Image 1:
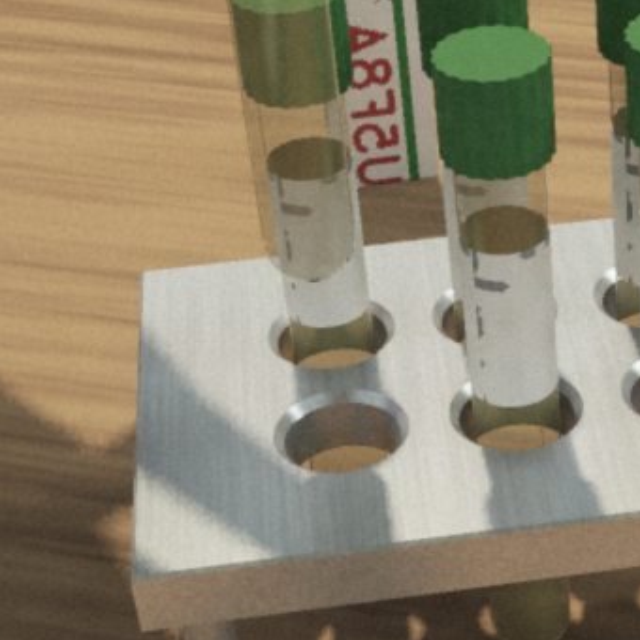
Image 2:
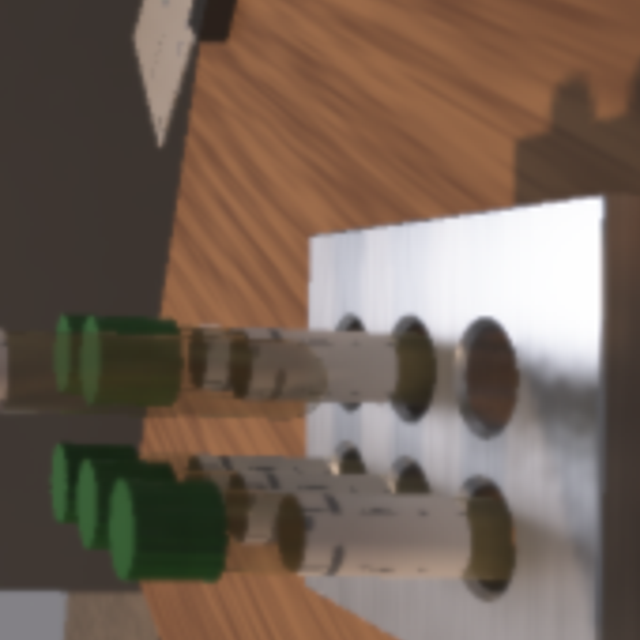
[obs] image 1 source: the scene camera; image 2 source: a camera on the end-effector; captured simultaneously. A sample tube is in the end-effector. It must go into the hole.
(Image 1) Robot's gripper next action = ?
It's lined up and straight, so slide it straight in.
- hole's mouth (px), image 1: x=341, y=430
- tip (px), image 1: x=314, y=274
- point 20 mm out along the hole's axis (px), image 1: x=319, y=262
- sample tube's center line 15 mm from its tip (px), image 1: x=295, y=136
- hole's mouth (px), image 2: x=484, y=377
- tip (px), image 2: x=323, y=380
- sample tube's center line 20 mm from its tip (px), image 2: x=142, y=375
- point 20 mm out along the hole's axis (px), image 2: x=305, y=372
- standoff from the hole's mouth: 18.2 mm
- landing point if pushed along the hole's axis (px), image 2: x=487, y=384
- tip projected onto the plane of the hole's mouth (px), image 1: x=334, y=426
